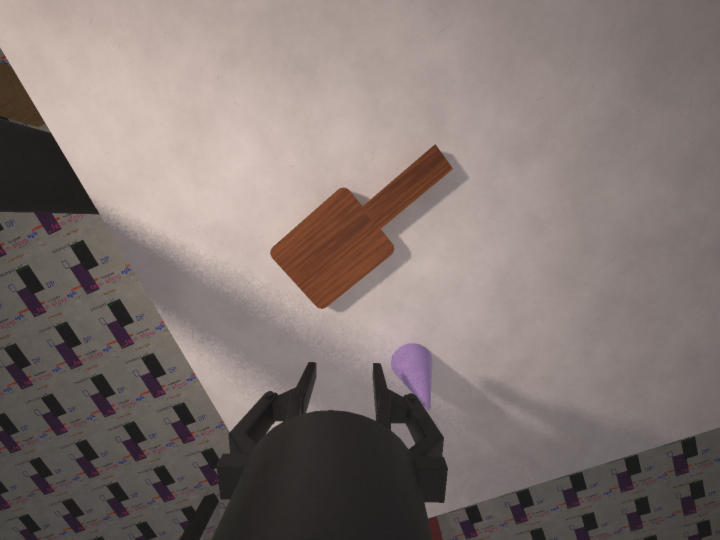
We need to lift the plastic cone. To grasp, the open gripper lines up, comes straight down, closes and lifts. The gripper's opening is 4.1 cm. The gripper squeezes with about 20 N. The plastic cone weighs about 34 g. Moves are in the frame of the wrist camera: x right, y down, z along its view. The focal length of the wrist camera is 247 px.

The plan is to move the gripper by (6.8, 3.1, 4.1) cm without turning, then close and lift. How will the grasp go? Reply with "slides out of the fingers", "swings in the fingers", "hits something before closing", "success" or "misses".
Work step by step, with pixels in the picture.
Open fingertips: (400, 386) and (446, 386)
Their height above the table: 4.5 cm
Way in: clear.
The fingers overlap it by 2.2 cm from their tips.
Width at the pads: 1.5 cm
Once gripped, the pads press on it about 15° from head-on.
Weight: about 34 g
Center of mass: (415, 372), 0.3 cm horizontally from the middle of where it's gripped
The pads can hold that.
Answer: success

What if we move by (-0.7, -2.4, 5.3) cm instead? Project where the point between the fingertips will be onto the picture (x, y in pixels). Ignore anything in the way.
(340, 322)

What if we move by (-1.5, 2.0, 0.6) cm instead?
(325, 392)

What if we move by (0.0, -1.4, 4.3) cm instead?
(347, 334)

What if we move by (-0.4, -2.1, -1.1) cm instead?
(338, 345)

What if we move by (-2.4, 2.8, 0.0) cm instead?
(311, 408)

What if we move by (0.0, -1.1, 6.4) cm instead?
(348, 332)

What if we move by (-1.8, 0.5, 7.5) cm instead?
(331, 345)

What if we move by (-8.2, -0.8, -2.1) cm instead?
(215, 371)
